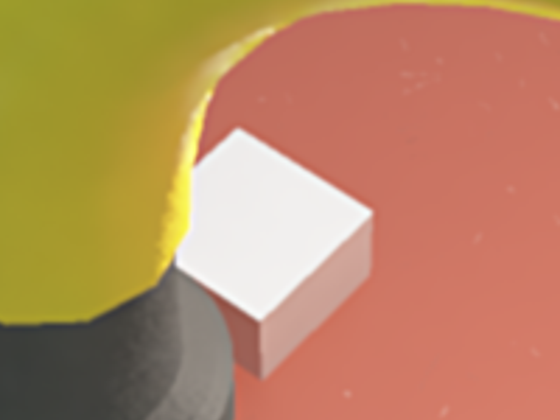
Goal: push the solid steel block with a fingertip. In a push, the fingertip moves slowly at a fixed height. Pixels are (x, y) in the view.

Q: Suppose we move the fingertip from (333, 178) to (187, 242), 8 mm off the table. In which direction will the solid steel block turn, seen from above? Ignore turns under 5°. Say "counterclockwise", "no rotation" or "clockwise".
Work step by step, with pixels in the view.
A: In the view, it goes mostly left.
The center of mass is at (249, 253). Projected to the push's height, it's at (250, 268).
The push's line passes above the center of mass.
Pushing left, above the center of mass, turns it counterclockwise.
Answer: counterclockwise
